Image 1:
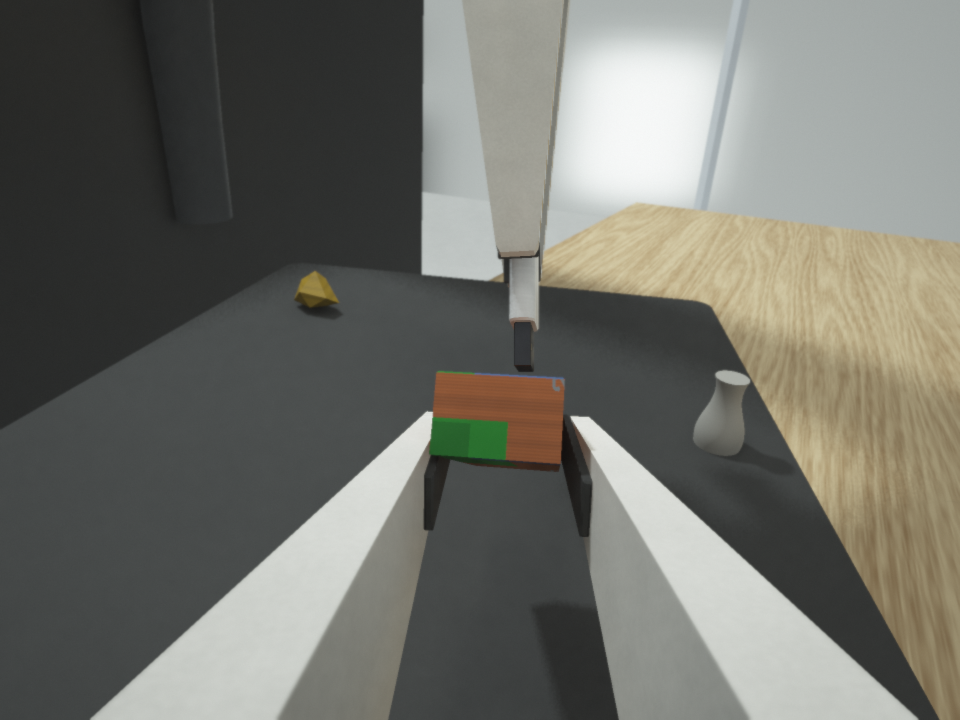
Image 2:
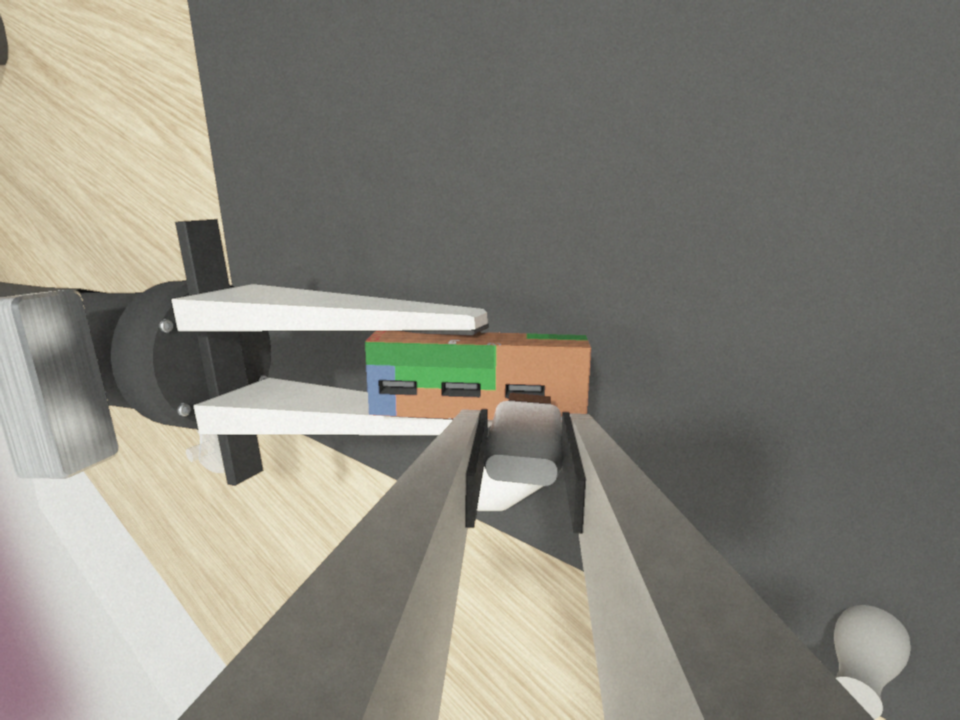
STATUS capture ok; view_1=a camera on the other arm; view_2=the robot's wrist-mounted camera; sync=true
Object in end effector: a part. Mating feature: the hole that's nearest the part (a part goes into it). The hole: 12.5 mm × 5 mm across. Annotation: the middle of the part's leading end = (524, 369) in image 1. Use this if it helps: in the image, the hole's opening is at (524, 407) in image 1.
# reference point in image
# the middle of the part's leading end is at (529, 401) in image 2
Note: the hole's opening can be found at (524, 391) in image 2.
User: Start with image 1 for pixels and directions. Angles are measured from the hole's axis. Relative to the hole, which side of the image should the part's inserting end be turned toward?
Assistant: Left
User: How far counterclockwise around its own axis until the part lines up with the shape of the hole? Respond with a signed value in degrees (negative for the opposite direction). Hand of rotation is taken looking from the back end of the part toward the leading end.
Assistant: 2
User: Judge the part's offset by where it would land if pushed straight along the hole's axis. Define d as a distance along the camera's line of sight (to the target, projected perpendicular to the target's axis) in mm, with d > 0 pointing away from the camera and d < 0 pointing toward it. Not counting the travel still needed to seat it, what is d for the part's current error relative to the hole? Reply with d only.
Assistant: 1.5
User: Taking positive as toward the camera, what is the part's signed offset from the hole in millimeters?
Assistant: -1.5 mm
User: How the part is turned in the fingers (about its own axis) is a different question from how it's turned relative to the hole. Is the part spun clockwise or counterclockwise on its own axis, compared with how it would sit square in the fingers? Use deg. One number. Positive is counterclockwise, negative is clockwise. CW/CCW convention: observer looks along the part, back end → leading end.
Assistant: -2
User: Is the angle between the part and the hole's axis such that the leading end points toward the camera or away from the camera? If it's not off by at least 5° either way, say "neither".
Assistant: neither
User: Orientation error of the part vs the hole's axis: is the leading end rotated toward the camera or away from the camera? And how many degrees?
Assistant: 2° away
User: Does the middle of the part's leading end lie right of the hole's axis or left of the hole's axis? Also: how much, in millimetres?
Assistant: 0.8 mm left
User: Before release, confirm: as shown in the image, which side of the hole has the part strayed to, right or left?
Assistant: Left
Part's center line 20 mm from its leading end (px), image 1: (524, 298)
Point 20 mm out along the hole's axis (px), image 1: (529, 335)
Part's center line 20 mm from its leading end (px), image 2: (527, 424)
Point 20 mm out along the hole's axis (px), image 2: (524, 416)
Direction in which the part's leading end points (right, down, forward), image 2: [0.12, -0.23, 0.96]
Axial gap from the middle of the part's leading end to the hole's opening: 10.7 mm
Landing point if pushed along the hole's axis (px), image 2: (529, 389)
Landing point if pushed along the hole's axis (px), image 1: (521, 407)
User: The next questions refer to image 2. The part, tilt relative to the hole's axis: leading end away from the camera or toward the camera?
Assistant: Away
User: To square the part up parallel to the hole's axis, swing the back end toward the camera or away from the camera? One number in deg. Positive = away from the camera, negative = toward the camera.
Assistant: 3
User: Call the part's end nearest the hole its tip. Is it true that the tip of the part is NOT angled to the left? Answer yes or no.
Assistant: yes
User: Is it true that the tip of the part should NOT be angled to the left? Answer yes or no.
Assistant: no
